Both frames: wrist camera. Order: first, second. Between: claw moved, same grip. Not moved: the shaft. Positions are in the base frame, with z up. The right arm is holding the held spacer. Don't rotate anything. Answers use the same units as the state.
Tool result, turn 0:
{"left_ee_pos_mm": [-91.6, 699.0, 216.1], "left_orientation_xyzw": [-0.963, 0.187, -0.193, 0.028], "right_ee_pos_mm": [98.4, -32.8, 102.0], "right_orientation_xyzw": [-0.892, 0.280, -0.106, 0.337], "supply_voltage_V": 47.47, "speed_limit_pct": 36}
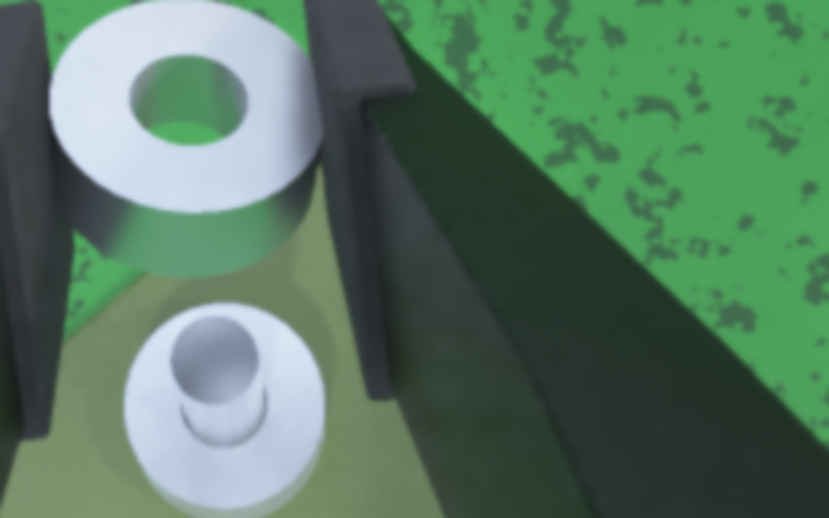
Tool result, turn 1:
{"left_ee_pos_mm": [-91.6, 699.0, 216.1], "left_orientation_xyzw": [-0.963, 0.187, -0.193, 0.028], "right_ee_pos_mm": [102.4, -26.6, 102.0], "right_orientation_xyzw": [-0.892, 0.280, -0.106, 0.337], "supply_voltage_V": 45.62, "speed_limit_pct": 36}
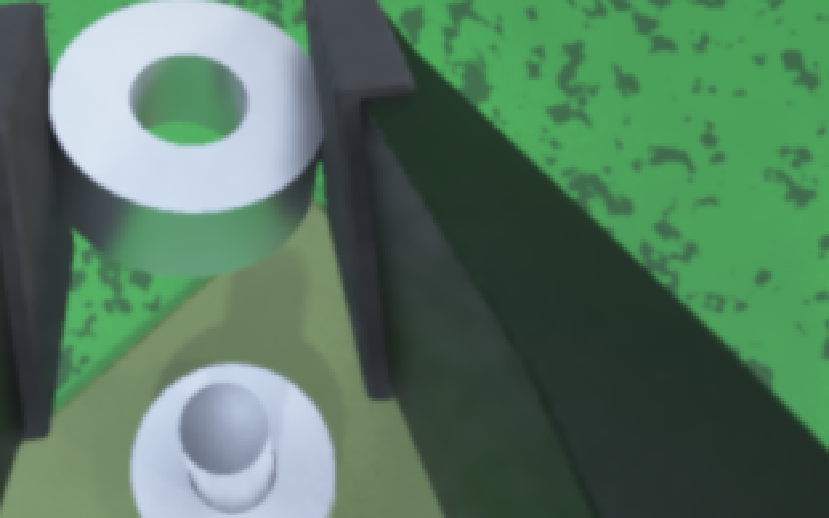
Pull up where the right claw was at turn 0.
[98.4, -32.8, 102.0]
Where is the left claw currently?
[-91.6, 699.0, 216.1]
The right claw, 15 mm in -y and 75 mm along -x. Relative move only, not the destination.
[-75.0, -15.0, 0.0]
